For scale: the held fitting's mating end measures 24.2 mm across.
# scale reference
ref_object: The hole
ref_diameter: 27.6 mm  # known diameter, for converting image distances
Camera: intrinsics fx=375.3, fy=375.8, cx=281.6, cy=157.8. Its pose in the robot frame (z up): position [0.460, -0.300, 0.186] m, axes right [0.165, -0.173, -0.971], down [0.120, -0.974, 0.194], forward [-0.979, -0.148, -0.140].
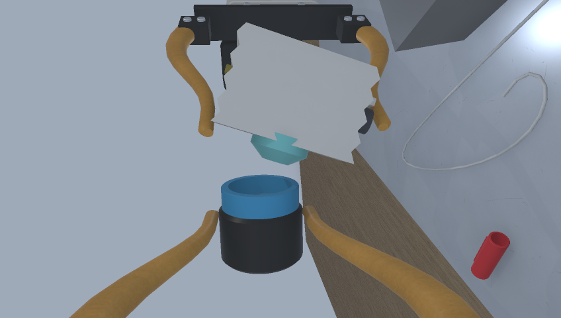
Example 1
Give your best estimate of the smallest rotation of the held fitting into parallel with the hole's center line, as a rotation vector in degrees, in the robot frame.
[19, -3, -7]
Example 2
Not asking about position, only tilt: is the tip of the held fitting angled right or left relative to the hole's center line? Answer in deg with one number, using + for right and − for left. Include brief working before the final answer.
Tip at [275, 161]
30 mm back along its center line: [295, 91]
If it were straight, that would be at [273, 87]
The difference has a component of 23.1 px right
At about 2.46 px/mm, that's 23.1 / 2.46 = 9.4 mm
Its rear end leans asin(9.4 / 30) = 18° that way, so its tip points left
Final answer: -18
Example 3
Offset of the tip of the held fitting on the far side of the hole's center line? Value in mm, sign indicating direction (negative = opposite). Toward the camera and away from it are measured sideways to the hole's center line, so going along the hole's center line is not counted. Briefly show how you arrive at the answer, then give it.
Tip at [275, 161], hole at [260, 184]
Gap along the axis ≈ 11.4 mm
Pushed straight in, it lands at [275, 187]
Its miss has a component of 3.6 px to the near side
Scale that way ≈ 0.68 px/mm
Offset = 3.6 / 0.68 = 5.3 mm
Final answer: -5.3
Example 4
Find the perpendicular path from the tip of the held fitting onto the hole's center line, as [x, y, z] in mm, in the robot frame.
[-6.0, 1.4, 5.8]
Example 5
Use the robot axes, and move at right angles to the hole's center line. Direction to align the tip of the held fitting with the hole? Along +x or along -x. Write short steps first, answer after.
Move right ≈ -6.6 mm, along [0.12, -0.15, -0.98]
Move to the far side ≈ 5.3 mm, along [-0.99, 0.08, -0.13]
x: -6.6 × 0.12 + 5.3 × -0.99 = -6.0 mm
Final answer: -x
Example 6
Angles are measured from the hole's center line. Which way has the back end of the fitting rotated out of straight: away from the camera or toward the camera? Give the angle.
Away from the camera, 10°
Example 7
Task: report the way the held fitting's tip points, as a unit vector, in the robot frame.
[0.04, -0.89, 0.46]
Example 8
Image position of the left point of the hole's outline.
[228, 185]
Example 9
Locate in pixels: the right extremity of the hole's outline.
[291, 183]
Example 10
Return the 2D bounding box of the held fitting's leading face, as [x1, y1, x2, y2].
[262, 157, 288, 165]
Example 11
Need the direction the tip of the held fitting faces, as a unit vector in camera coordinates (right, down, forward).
[-0.29, 0.96, 0.03]
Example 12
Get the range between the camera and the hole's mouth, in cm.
16.4 cm
